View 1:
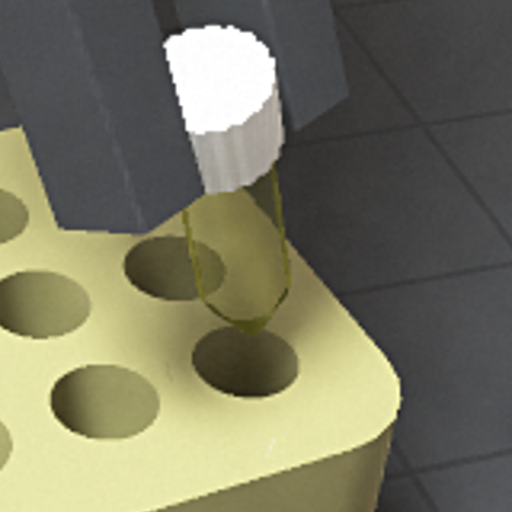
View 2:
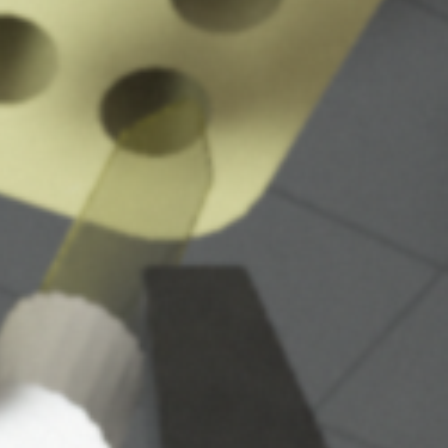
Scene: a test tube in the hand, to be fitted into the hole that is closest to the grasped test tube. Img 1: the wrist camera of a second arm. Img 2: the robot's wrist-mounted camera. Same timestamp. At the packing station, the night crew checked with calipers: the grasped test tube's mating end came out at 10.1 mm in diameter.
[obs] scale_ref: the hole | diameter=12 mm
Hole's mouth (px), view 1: [245, 361]
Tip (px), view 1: [252, 326]
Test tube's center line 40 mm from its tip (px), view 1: [210, 97]
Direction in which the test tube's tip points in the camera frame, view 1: [0.18, 0.48, 0.86]
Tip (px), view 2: [190, 108]
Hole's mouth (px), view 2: [155, 112]
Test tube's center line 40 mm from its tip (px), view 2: [47, 413]
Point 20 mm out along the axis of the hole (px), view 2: [165, 252]
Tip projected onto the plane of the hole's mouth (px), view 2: [189, 97]
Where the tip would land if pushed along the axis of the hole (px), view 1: [250, 337]
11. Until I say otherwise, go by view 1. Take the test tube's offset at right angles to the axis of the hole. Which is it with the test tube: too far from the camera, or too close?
Too far from the camera, 4.0 mm.
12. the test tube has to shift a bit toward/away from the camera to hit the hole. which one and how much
toward, 4.0 mm
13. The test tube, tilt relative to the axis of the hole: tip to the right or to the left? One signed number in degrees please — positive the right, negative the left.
10
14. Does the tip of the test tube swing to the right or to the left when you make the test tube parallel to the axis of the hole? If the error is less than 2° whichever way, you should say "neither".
Left
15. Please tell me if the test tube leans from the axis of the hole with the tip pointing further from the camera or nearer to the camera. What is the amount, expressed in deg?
Further, 18°
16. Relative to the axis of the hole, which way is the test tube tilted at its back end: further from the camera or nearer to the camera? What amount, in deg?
Nearer, 18°
